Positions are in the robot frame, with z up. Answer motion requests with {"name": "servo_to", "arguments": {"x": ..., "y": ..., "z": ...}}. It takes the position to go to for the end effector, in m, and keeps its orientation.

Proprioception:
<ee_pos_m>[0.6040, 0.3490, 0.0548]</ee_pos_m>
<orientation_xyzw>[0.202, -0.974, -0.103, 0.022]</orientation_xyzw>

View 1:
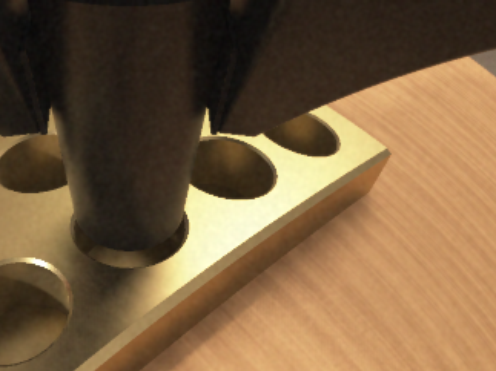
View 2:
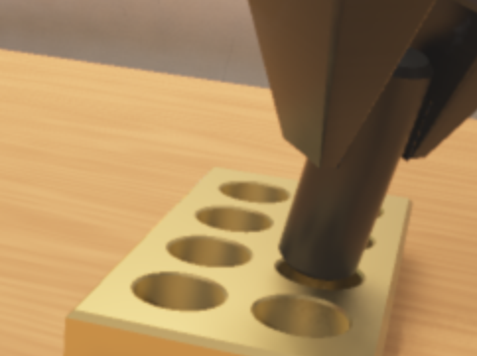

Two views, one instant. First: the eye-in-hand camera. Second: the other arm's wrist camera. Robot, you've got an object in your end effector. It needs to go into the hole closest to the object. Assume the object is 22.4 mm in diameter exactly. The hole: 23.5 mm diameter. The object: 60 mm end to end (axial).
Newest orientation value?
[0.202, -0.974, -0.103, 0.022]

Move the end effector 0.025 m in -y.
{"name": "servo_to", "arguments": {"x": 0.6040, "y": 0.3240, "z": 0.0548}}
